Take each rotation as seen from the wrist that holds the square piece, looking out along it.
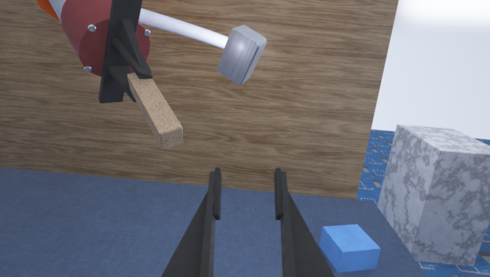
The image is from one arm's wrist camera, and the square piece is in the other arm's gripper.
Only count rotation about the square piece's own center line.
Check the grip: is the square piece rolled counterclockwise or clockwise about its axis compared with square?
Clockwise
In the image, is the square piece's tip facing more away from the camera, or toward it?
Toward
